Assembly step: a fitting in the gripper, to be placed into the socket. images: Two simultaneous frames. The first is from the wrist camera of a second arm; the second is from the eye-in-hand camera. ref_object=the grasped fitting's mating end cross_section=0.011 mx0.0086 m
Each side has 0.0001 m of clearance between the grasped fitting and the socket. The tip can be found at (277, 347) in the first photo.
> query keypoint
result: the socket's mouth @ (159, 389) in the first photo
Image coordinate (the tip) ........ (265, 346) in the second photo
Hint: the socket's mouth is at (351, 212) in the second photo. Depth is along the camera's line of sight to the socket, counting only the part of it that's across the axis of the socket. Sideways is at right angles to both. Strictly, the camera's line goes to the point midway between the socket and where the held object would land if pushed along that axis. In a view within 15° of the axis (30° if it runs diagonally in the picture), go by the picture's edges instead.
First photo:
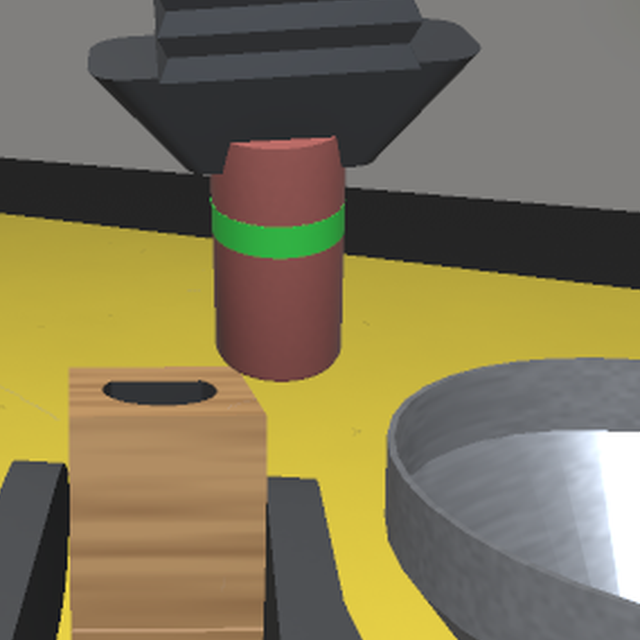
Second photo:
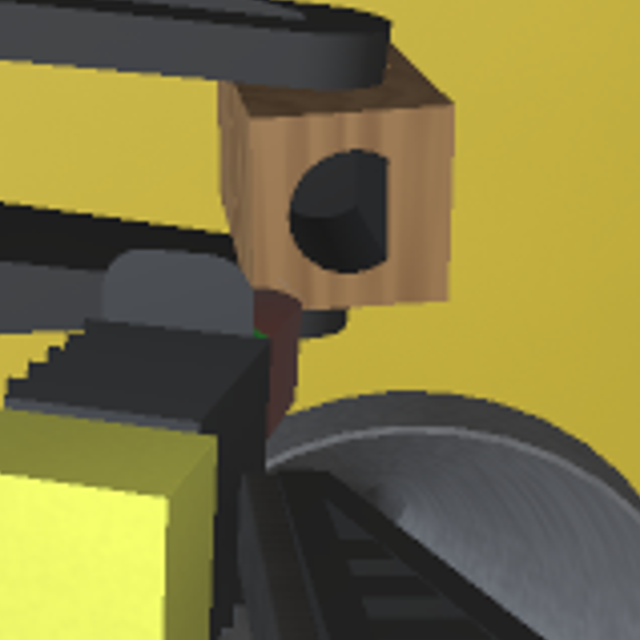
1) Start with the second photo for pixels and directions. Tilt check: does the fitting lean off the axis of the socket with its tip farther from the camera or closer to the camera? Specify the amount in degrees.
Farther, 11 degrees
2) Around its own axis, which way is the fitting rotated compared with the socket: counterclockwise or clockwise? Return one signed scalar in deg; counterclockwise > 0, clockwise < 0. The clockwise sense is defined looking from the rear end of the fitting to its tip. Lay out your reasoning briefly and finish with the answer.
Across its tip, its midline runs from (220, 341) to (311, 351)
Matched to the socket, that would run from (220, 344) to (311, 349)
So it's rolled about 4° clockwise
Answer: -4
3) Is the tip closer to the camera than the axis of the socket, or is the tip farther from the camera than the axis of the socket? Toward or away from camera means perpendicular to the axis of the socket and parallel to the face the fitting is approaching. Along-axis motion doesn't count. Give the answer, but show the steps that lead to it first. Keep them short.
The second photo: tip at (265, 346), socket at (351, 212)
The first photo: tip at (277, 347), socket at (159, 389)
Let g be the gap along the axis, d the offset away from the second photo's camera, and s the offset to the right in the second photo
s ≈ -11.3 mm
In the second photo it looks 6.3 mm out along the axis: 0.31 g + 0.94 d + 0.12 s = 6.3
In the first photo it looks 3.8 mm out along the axis: 0.97 g + 0.11 d + 0.24 s = 3.8
Solving: g = 6.0 mm, d = 6.2 mm
Answer: Farther
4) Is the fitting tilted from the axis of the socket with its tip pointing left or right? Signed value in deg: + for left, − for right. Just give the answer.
-17
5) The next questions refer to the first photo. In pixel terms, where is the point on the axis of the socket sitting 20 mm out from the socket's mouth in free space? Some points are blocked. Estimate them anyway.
(158, 183)
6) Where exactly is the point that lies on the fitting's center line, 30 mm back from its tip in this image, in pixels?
(276, 20)
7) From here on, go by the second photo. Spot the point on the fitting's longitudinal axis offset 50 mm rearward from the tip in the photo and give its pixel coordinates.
(62, 579)
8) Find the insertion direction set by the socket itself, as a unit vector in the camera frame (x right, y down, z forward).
[0.01, -0.44, 0.90]
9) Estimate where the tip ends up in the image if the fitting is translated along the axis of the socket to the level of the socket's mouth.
(258, 324)
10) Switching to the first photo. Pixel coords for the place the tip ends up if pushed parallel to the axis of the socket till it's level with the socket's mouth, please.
(277, 413)
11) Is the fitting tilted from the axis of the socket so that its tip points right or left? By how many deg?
Right, 1 degree
